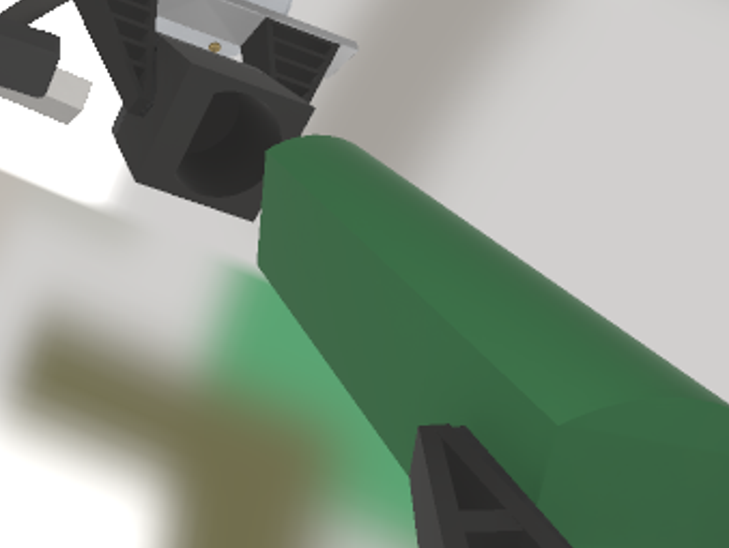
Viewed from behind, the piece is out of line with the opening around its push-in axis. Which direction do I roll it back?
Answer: Clockwise
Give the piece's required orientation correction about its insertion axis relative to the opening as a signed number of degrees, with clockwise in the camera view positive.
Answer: 23°
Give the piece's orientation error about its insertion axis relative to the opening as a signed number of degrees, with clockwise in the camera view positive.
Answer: -23°
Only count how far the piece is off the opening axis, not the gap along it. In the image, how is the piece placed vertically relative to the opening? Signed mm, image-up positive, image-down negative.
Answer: +7.7 mm
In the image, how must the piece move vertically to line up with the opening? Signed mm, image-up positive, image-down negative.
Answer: -7.7 mm
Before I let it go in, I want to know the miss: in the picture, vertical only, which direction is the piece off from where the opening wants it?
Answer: Up
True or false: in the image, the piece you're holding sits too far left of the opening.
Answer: True
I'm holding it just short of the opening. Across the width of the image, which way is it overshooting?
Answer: To the left.
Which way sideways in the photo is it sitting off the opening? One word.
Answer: left
